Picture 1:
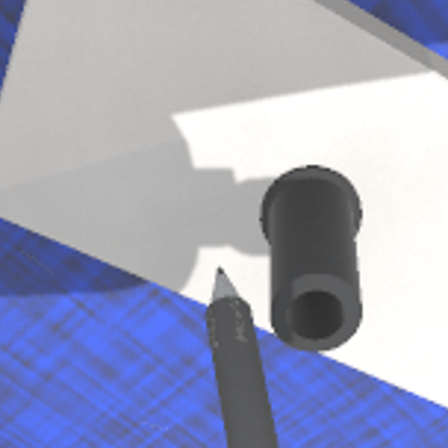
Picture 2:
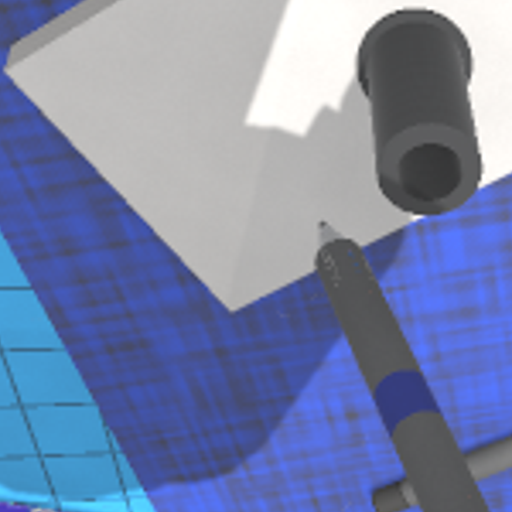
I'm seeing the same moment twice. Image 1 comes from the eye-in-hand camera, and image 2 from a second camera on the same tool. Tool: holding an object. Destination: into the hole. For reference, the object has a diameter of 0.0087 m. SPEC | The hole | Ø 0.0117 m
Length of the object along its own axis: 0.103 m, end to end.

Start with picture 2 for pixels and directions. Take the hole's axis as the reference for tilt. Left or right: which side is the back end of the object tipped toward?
Right
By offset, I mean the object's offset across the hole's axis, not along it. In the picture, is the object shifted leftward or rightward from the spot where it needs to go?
It's shifted leftward.
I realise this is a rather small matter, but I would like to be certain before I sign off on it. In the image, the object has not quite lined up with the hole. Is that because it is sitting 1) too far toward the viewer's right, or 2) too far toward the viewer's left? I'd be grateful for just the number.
2
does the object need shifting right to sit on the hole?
yes
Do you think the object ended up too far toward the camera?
No
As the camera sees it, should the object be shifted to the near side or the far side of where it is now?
the near side
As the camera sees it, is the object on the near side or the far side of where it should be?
the far side
